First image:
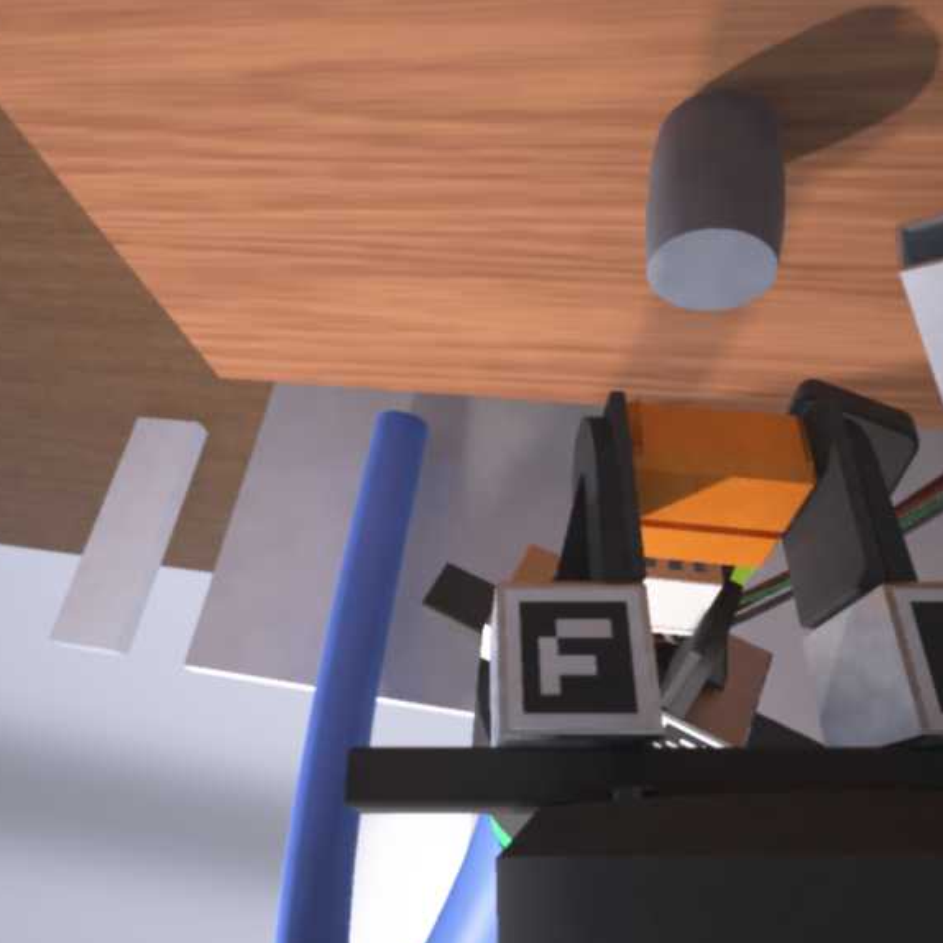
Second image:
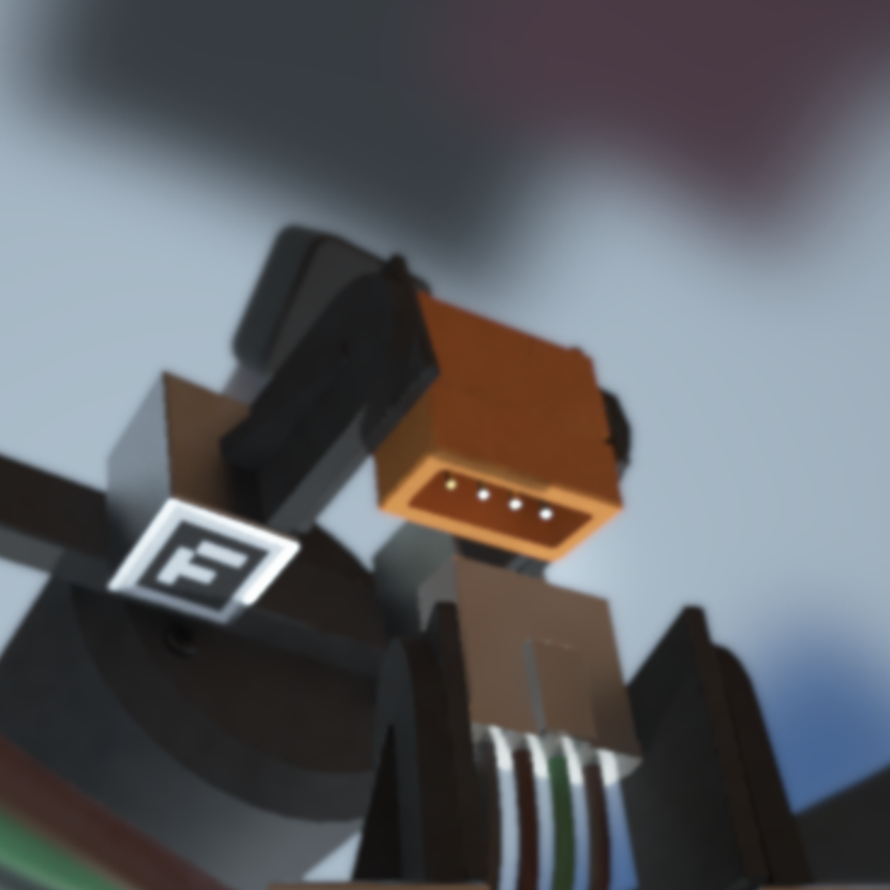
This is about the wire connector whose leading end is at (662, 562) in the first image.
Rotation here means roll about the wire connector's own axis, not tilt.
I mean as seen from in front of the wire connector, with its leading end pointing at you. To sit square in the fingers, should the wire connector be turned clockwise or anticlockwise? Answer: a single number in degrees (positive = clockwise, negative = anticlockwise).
22.5
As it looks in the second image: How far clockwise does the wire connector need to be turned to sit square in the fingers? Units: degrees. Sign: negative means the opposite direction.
-22.5
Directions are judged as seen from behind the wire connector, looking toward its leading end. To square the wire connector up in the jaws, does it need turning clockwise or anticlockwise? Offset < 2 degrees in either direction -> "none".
Anticlockwise
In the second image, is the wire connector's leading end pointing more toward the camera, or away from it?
Away
